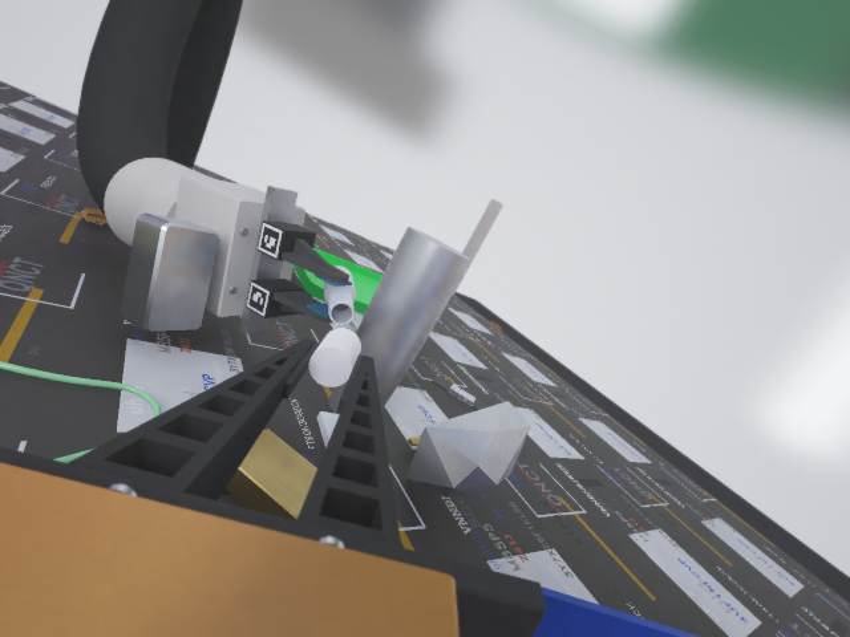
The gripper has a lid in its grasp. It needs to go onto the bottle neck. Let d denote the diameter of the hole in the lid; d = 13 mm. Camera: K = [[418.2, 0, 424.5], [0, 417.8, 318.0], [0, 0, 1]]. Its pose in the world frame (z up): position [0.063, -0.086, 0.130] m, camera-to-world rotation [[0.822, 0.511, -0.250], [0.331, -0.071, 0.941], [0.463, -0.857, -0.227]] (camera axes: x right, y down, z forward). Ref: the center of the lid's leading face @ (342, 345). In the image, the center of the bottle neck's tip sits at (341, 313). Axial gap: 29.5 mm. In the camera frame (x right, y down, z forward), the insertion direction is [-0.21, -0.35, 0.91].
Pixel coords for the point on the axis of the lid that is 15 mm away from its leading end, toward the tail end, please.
(335, 358)
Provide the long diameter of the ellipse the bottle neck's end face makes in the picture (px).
26 px
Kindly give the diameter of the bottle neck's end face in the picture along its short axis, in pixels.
24 px
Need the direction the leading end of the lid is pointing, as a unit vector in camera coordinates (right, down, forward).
[0.00, -0.28, 0.96]
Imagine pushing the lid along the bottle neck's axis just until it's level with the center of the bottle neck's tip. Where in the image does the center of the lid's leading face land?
(340, 321)
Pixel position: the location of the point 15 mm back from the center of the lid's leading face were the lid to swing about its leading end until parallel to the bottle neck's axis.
(343, 361)
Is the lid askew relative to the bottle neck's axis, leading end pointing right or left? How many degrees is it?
Right, 12 degrees
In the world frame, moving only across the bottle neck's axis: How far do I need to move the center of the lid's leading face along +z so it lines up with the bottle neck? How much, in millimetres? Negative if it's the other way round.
+4
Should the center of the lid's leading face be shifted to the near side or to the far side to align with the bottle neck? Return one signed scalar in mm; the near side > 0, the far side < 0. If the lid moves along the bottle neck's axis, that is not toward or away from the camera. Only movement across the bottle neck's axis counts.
+4
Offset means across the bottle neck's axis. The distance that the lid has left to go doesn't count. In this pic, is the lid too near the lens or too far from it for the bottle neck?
Too far
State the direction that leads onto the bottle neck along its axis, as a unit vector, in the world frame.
[-0.58, 0.81, 0.00]
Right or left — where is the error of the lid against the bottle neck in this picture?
Left
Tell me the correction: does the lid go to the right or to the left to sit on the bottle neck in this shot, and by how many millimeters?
To the right, 1 millimeter
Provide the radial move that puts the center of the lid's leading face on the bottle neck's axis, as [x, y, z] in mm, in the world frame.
[-0.8, -0.6, 3.8]
